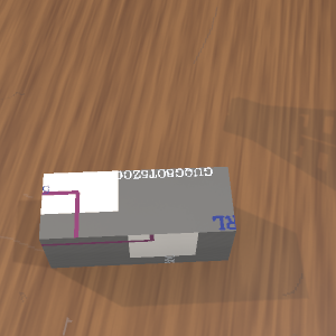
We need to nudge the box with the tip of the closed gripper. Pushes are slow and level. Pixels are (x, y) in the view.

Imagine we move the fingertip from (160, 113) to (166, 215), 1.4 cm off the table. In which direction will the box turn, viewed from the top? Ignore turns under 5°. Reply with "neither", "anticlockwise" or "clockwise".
clockwise
